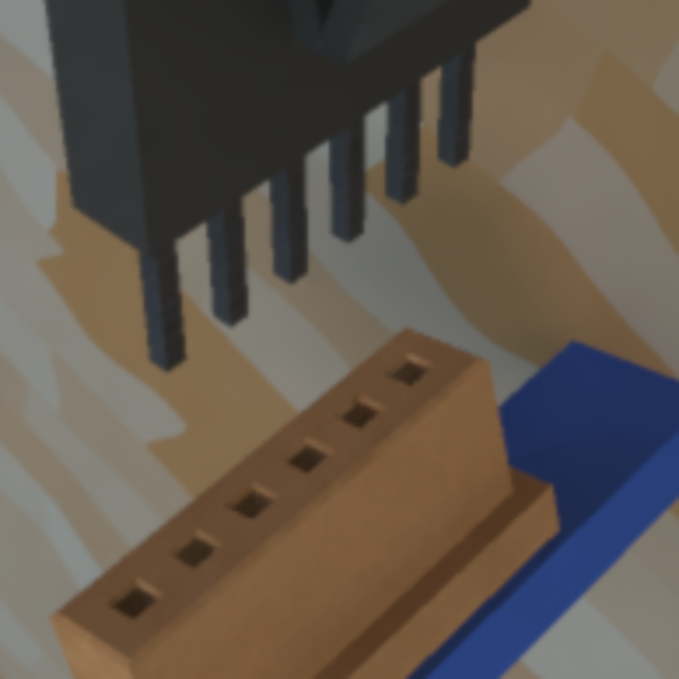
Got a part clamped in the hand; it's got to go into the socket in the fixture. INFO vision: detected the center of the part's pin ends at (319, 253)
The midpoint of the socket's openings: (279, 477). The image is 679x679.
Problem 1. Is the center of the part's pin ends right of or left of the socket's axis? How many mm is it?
Right, 6.0 mm
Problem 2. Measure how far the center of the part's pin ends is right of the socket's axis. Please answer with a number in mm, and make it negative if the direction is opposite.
6.0
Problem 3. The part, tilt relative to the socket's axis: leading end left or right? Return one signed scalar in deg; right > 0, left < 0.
-9
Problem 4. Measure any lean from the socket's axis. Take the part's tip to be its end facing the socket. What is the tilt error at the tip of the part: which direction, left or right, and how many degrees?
Left, 9°
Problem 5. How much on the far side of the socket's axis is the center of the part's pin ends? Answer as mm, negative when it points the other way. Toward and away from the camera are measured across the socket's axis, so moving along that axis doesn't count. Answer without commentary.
3.1
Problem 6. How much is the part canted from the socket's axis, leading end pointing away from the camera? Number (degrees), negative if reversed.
10
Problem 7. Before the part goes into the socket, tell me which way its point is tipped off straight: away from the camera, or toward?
Away
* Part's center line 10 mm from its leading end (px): (317, 124)
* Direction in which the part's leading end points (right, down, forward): [-0.01, 0.74, 0.68]
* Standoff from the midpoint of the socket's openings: 14.0 mm
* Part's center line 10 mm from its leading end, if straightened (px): (285, 114)
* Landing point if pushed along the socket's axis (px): (361, 425)
